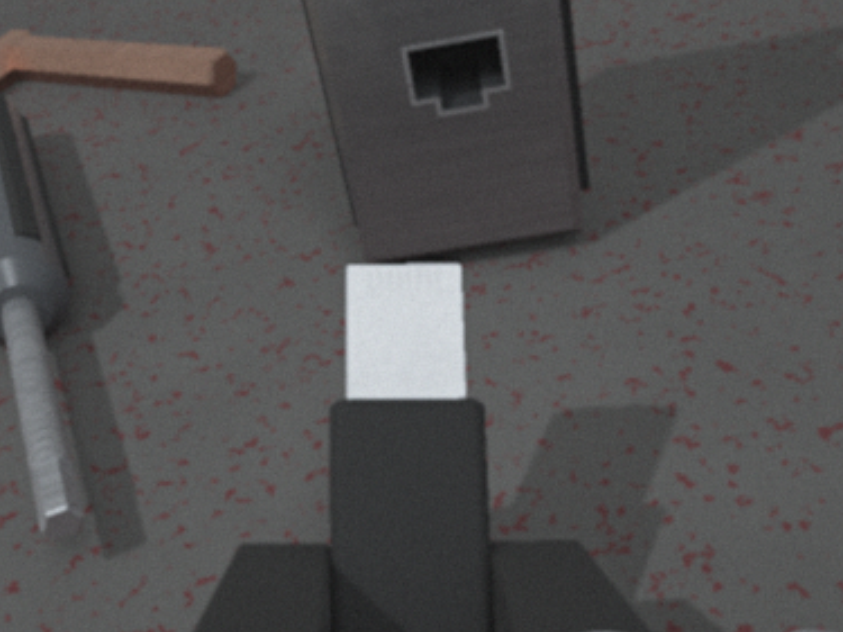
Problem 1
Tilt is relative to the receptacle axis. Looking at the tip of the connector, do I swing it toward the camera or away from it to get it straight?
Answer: Away

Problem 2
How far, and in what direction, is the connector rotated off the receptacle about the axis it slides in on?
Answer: 11 degrees clockwise

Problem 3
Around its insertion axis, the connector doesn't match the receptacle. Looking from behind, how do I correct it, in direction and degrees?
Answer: Counter-clockwise by 11°

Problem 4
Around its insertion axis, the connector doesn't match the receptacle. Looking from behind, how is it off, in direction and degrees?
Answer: Clockwise by 11°

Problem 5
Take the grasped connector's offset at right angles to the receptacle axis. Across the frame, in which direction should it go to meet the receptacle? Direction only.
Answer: right

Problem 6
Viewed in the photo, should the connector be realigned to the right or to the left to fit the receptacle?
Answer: Right

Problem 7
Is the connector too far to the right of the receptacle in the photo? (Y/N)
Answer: N
